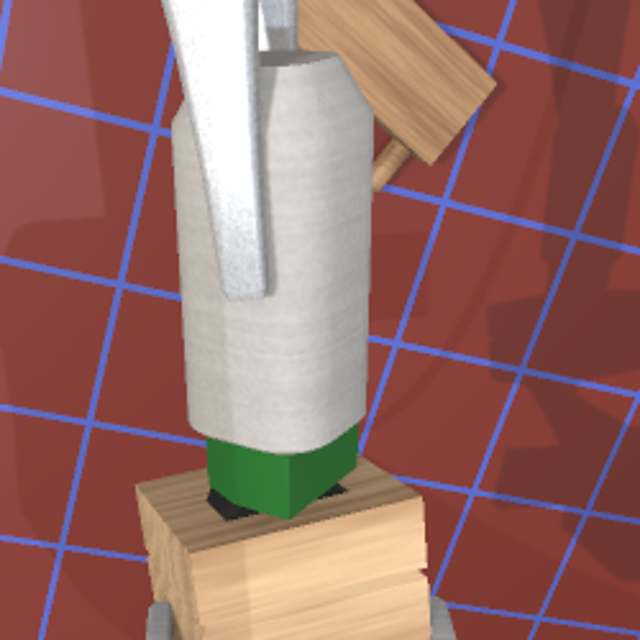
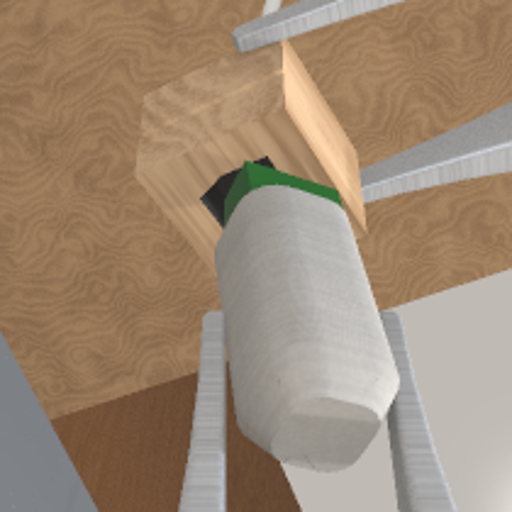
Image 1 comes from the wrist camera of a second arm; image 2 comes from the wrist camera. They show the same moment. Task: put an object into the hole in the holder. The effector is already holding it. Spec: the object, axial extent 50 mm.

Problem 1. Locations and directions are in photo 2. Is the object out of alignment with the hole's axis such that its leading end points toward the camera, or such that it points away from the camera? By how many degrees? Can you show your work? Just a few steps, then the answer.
Leading end at [273, 207]
30 mm back along its center line: [301, 330]
If it were straight, that would be at [278, 347]
The difference has a component of 15.1 px toward the camera
At about 4.74 px/mm, that's 15.1 / 4.74 = 3.2 mm
Its tail end leans asin(3.2 / 30) = 6° that way, so its leading end points away from the camera
Answer: 6° away

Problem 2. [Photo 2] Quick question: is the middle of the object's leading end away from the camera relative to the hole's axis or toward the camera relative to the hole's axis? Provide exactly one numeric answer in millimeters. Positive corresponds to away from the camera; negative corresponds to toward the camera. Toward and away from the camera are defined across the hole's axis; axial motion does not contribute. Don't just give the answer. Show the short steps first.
Photo 2: leading end at [273, 207], hole at [253, 206]
Photo 1: leading end at [278, 481], hole at [269, 489]
Let g be the gap along the axis, d the offset away from photo 2's camera, and s the offset to the right in photo 2
s ≈ 3.2 mm
In photo 2 it looks 0.2 mm out along the axis: 0.66 g + 0.75 d - 0.01 s = 0.2
In photo 1 it looks 1.0 mm out along the axis: 0.93 g + 0.06 d - 0.35 s = 1.0
Solving: g = 2.4 mm, d = -1.8 mm
Answer: -1.8

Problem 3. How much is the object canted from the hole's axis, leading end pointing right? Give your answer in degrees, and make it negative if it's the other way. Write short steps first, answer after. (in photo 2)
Leading end at [273, 207]
30 mm back along its center line: [301, 330]
If it were straight, that would be at [278, 347]
The difference has a component of 23.3 px right
At about 7.13 px/mm, that's 23.3 / 7.13 = 3.3 mm
Its tail end leans asin(3.3 / 30) = 6° that way, so its leading end points left
Answer: -6

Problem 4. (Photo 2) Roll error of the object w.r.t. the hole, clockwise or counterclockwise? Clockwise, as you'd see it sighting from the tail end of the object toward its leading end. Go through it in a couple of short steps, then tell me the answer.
Across its leading end, its midline runs from [227, 193] to [318, 221]
Matched to the hole, that would run from [249, 171] to [296, 240]
So it's rolled about 36° counterclockwise
Answer: Counterclockwise
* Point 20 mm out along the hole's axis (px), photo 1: [251, 339]
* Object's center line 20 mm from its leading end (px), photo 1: [276, 330]
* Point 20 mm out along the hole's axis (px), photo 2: [254, 293]
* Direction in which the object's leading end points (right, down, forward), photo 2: [-0.09, -0.59, 0.80]
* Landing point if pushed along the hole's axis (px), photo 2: [273, 197]
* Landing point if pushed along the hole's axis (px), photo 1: [280, 498]
